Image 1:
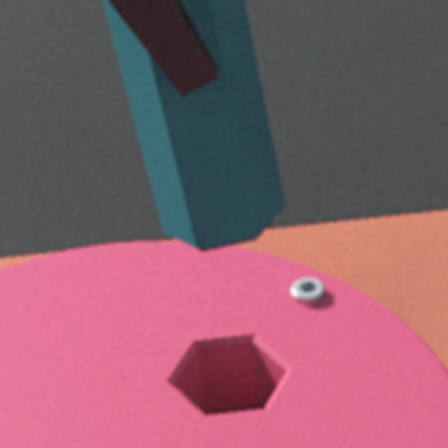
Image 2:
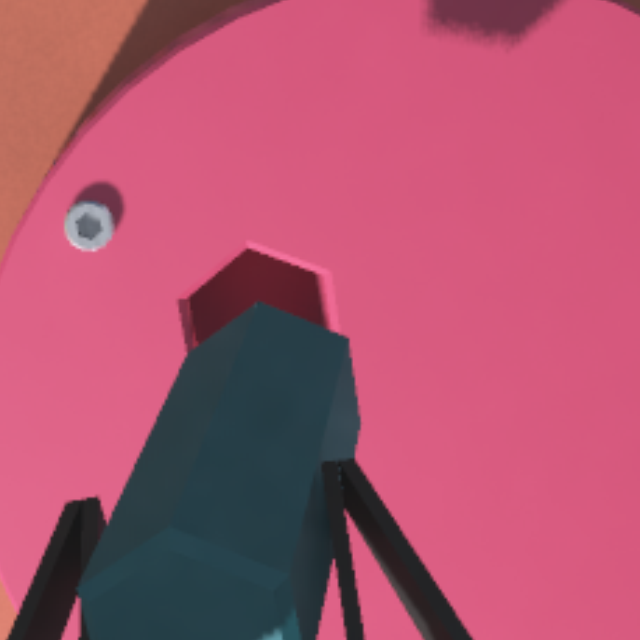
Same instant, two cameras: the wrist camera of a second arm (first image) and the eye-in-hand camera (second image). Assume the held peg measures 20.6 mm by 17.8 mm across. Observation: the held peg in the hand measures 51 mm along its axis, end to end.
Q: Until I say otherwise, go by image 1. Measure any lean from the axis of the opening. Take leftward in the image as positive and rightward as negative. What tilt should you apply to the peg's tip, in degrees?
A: 8°

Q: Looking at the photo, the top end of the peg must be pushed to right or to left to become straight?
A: right

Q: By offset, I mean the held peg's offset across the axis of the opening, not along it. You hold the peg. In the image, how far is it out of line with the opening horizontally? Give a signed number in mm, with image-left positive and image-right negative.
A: -2 mm

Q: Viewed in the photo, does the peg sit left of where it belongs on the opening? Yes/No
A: No

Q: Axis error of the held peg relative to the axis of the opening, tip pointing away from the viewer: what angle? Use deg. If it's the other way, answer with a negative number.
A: -12

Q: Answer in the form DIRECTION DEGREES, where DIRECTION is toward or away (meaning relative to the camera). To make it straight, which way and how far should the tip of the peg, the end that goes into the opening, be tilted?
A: away 12
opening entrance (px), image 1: x=229, y=373
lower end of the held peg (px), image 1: x=226, y=226
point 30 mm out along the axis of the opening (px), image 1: x=217, y=240
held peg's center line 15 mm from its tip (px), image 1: x=206, y=139
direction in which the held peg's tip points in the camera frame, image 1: [0.18, 0.77, 0.61]
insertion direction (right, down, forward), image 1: [0.03, 0.64, 0.77]
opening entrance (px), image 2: x=261, y=328
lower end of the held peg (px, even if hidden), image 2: x=275, y=384
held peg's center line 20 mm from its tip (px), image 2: x=247, y=468
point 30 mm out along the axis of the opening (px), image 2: x=275, y=391
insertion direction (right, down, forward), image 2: [-0.02, -0.36, 0.93]
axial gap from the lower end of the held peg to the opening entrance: 3.3 cm
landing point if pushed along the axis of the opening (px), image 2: x=260, y=316
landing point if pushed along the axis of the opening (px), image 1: x=238, y=373
